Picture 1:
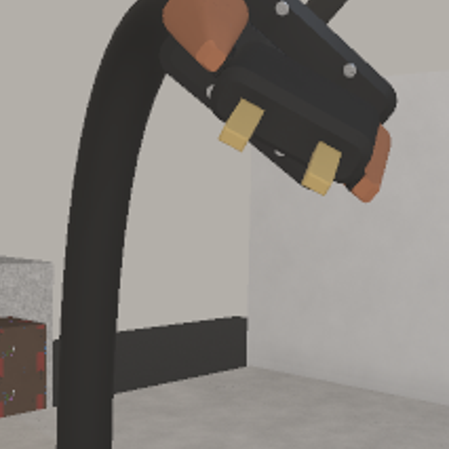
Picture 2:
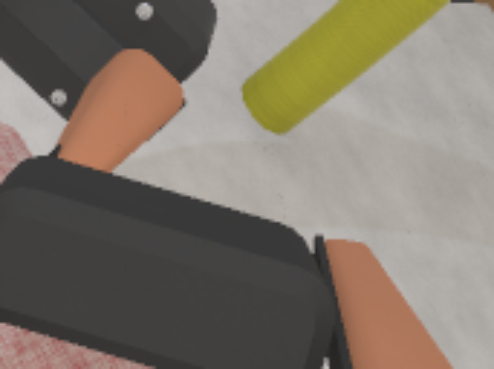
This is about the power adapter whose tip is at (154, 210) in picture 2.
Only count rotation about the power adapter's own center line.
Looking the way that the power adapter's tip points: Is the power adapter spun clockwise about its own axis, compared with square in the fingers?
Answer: yes

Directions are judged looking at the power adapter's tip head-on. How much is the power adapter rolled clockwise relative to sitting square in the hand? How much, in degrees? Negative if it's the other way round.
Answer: -14

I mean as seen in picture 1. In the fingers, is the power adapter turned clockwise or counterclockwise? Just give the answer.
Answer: counterclockwise

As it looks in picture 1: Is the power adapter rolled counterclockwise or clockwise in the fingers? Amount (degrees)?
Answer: 14 degrees counterclockwise

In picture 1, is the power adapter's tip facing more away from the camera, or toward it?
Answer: toward
